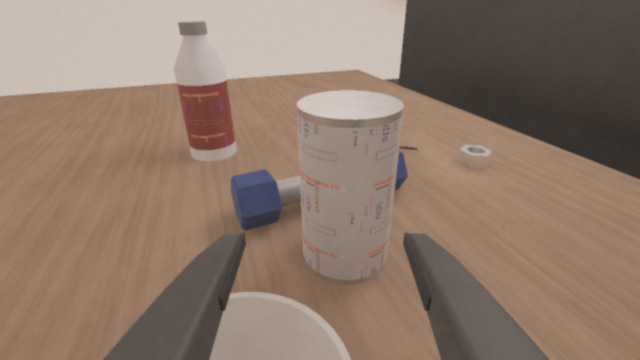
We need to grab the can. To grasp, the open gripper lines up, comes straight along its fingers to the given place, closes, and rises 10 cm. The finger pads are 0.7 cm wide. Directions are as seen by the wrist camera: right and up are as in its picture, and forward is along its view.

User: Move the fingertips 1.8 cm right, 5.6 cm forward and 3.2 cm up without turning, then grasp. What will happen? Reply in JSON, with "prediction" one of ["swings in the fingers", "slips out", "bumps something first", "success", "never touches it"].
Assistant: {"prediction": "slips out"}

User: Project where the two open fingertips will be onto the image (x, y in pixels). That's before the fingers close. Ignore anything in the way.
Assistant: (296, 169) and (410, 169)

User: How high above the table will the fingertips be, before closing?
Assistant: 8.8 cm
